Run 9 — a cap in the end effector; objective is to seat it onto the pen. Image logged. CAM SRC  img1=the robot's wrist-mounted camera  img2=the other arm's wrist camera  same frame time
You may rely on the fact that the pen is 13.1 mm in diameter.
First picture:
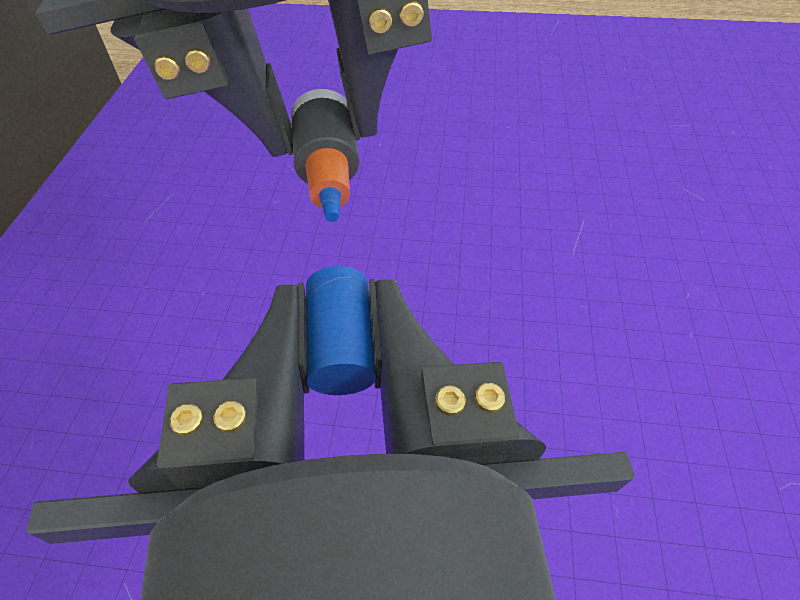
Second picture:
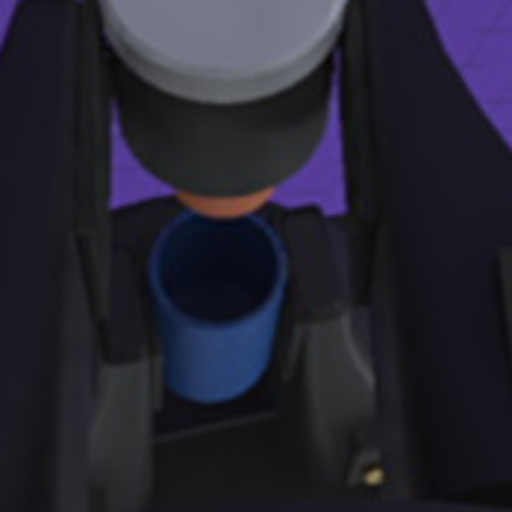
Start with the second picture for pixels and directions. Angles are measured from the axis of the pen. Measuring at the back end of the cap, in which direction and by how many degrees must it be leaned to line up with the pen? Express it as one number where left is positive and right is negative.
-2°
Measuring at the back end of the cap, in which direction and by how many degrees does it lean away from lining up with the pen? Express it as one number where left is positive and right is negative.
+2°
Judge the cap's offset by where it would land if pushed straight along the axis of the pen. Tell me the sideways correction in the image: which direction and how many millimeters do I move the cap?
Right, 0.8 mm
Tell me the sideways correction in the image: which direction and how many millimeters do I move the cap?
Right, 0.8 mm
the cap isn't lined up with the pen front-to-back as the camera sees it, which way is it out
back, away from the camera
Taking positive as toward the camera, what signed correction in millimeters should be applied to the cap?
+1.6 mm
